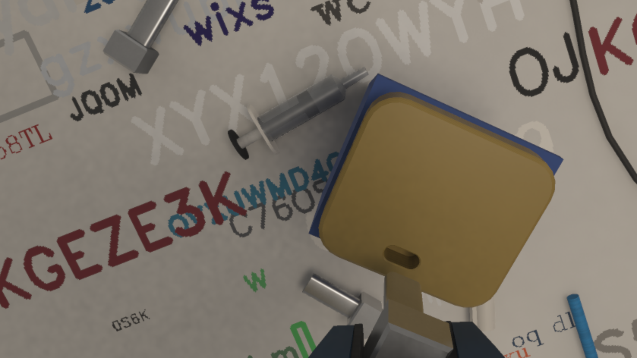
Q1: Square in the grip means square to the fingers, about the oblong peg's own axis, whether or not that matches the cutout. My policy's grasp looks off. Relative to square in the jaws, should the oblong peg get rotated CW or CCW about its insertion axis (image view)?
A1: CCW
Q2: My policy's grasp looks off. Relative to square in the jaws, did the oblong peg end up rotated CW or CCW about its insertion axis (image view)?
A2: CW
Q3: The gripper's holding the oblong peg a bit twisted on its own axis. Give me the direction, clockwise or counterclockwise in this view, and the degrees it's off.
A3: Clockwise, 27°
